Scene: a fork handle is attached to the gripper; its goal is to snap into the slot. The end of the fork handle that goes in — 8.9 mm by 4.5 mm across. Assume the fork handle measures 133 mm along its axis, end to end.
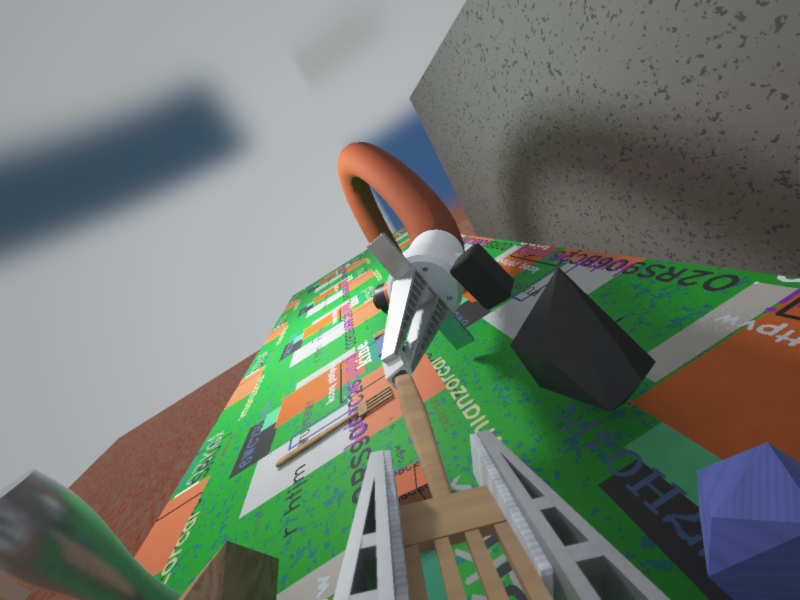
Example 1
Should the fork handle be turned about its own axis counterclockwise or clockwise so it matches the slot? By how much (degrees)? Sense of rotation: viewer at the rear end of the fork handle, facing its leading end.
Counterclockwise, 31°
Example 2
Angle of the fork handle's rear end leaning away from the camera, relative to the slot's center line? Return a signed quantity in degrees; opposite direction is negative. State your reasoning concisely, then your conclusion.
If it were straight, the fork handle would be seen about 27° from end-on
It's seen about 16° from end-on
Its rear end leans 27 - 16 = 11° closer to the camera, so its leading end points farther from the camera
Answer: -11
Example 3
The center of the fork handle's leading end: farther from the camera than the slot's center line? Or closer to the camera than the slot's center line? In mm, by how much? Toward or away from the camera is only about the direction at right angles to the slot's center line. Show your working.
Leading end at (402,377), slot at (399,377)
Gap along the axis ≈ 18.9 mm
Pushed straight in, it lands at (398,362)
Its miss has a component of 14.1 px closer to the camera
Scale that way ≈ 1.62 px/mm
Offset = 14.1 / 1.62 = 8.7 mm
Answer: Closer, 8.7 mm
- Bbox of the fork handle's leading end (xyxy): [397, 374, 407, 380]
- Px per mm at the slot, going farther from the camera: 1.6
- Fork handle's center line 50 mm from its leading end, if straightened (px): (422,439)
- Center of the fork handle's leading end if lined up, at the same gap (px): (404,393)
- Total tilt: 11°
